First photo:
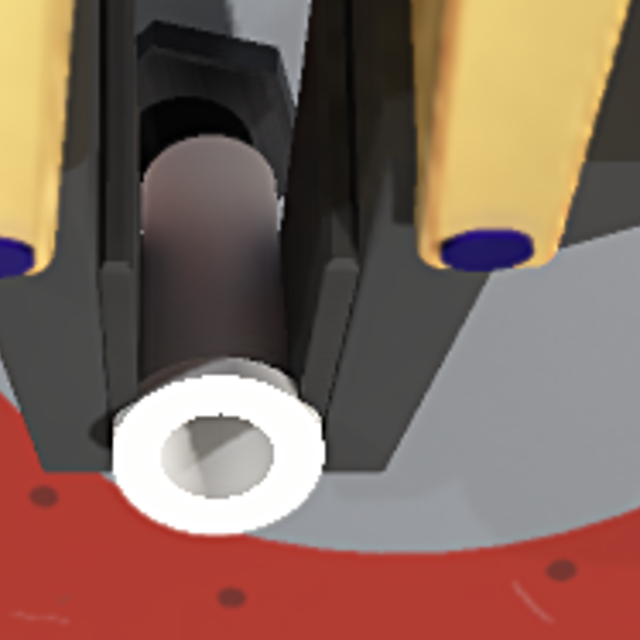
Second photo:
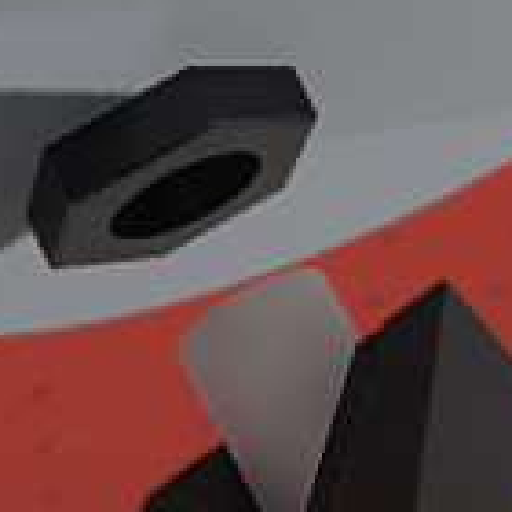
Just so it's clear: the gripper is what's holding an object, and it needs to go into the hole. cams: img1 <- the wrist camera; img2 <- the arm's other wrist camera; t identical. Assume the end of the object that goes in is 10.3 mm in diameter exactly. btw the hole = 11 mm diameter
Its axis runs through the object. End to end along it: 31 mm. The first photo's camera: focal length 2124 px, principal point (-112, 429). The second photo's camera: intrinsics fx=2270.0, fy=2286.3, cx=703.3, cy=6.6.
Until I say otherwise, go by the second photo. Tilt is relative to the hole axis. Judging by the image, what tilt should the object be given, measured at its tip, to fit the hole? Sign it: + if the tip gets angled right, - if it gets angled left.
2°
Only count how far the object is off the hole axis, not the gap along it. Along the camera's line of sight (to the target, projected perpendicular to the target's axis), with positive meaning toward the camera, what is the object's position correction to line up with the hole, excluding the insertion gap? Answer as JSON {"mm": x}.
{"mm": -4}
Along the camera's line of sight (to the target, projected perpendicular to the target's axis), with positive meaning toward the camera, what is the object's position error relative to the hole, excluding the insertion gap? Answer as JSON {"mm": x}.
{"mm": 4}
